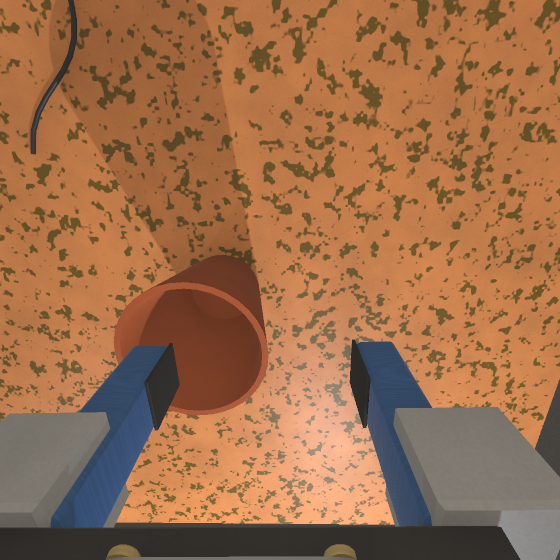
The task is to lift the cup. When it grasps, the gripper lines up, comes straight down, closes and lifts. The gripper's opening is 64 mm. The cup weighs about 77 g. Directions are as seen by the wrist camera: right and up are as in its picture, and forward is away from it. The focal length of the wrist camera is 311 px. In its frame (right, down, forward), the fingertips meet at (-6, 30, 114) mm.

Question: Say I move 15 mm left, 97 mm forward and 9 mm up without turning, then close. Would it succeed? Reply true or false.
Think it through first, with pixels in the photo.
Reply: Open fingertips: (201, 313) and (295, 311)
Their height above the table: 53 mm
Way in: clear.
The fingers overlap it by 44 mm from their tips.
Width at the pads: 7 mm
Once gripped, the pads press on it about 10° from head-on.
Weight: about 77 g
Center of mass: (212, 312), 37 mm horizontally from the middle of where it's gripped
The pads can hold that.
Answer: true

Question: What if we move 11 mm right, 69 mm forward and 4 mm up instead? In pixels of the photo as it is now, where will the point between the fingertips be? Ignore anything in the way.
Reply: (288, 325)

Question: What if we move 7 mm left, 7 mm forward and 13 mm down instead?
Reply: (245, 392)
